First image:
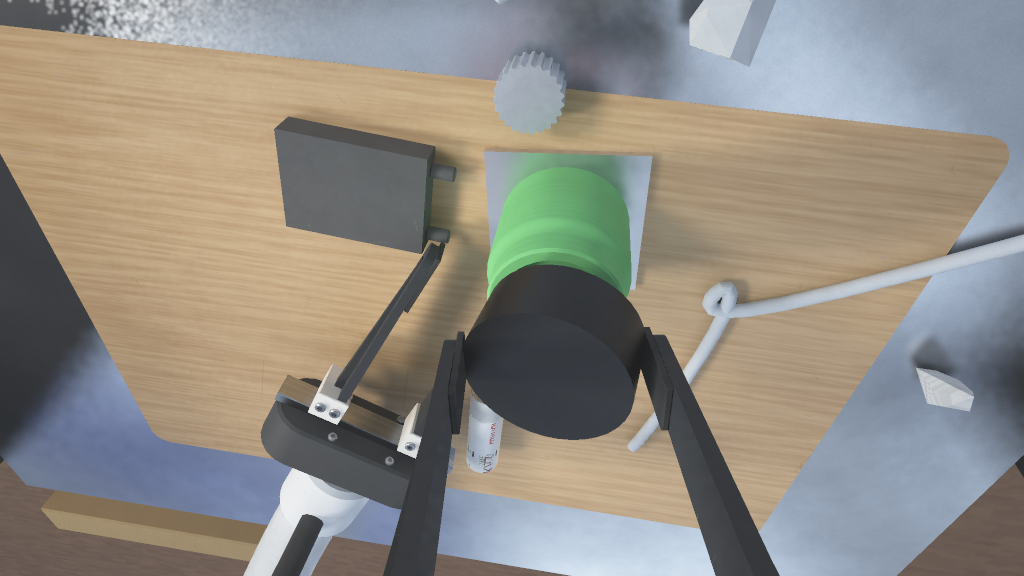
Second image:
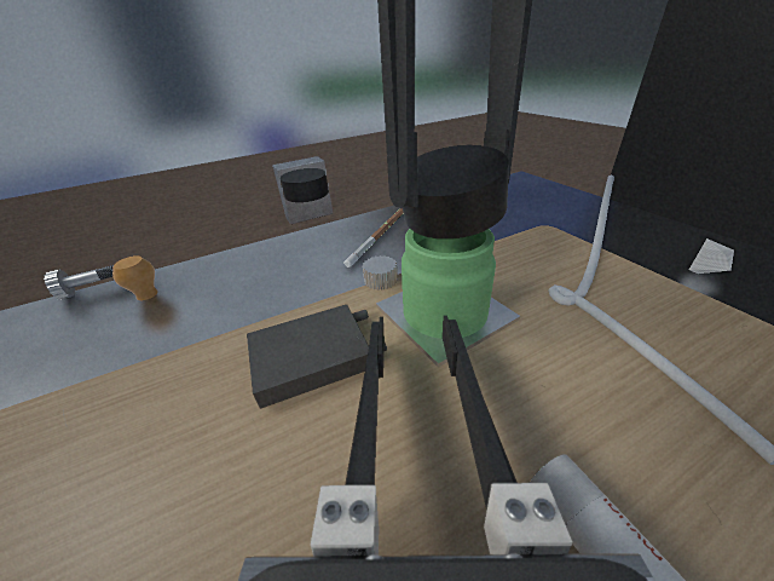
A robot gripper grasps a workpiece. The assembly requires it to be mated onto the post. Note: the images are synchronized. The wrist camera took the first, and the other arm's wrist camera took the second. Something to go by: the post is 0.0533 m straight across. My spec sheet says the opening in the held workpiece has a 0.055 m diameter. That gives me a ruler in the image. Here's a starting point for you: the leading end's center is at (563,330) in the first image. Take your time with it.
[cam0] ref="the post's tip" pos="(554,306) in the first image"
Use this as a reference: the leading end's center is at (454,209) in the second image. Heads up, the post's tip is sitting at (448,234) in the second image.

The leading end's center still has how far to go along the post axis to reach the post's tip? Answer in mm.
14 mm
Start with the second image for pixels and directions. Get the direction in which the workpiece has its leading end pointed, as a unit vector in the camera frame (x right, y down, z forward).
[0.21, 0.72, 0.67]
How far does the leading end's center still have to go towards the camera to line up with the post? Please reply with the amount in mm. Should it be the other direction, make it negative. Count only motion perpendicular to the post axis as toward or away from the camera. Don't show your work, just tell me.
4
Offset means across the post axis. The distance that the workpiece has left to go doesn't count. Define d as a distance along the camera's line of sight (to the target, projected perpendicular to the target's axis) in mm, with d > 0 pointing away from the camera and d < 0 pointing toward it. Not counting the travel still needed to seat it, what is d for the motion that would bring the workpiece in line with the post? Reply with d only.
-4
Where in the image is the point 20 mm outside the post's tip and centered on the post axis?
(450,203)
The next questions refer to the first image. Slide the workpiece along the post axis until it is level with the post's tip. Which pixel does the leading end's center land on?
(565,304)
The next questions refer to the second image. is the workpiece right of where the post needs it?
yes
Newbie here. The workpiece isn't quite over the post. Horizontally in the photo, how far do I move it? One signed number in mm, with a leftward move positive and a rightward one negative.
+2 mm
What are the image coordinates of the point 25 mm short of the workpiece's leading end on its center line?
(450,168)
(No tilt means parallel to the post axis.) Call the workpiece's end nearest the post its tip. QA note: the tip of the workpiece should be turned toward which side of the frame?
Left
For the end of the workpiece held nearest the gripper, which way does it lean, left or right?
left
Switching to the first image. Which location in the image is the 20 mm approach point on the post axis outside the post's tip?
(550,342)
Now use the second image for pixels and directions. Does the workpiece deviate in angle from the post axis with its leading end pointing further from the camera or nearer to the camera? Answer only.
Further
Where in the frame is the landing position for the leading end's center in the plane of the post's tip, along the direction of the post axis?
(452,232)
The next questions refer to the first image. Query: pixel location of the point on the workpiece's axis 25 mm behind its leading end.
(544,380)
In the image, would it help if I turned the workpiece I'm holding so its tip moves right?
No
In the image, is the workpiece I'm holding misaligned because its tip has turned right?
Yes
